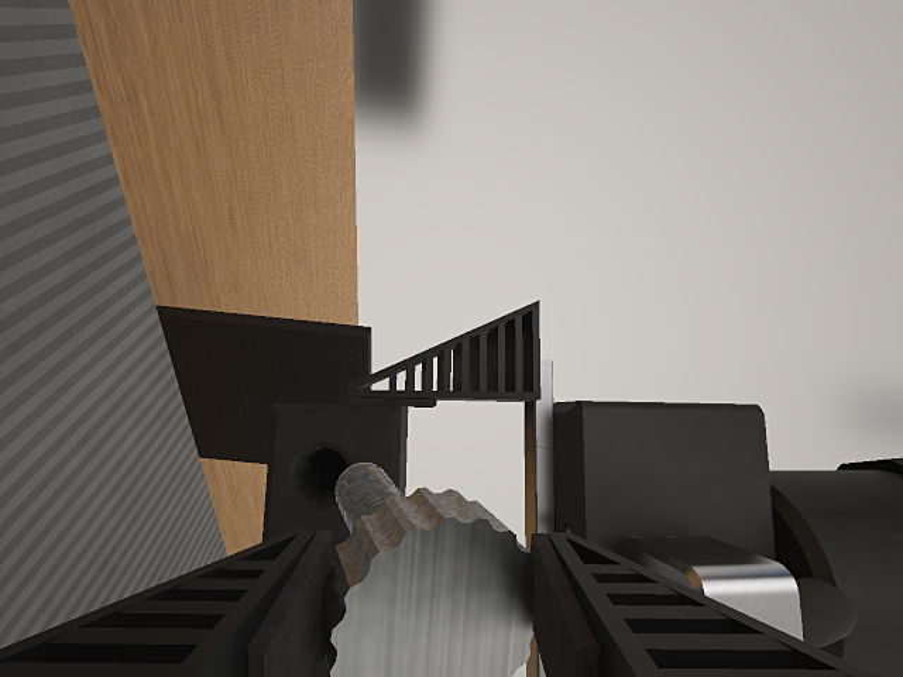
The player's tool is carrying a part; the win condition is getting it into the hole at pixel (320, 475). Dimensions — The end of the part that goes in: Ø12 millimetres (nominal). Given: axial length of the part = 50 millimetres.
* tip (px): [361, 487]
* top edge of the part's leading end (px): [363, 461]
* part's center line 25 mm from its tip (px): [391, 537]
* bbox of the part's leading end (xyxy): [334, 461, 386, 512]
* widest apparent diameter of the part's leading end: 55 px
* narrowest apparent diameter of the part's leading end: 47 px
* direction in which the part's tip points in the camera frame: [-0.38, -0.07, 0.92]
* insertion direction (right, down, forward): [-0.03, 0.16, 0.99]
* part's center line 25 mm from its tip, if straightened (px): [338, 508]
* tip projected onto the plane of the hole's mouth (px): [369, 479]
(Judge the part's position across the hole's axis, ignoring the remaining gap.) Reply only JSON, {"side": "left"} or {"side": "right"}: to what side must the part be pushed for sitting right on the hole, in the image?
{"side": "left"}
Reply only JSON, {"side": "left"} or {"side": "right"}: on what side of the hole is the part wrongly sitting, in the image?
{"side": "right"}
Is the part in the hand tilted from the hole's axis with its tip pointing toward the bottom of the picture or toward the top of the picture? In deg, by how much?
13 deg up
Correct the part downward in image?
No
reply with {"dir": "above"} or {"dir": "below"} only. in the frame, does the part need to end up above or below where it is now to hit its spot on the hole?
{"dir": "above"}
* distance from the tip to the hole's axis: 12.2 mm
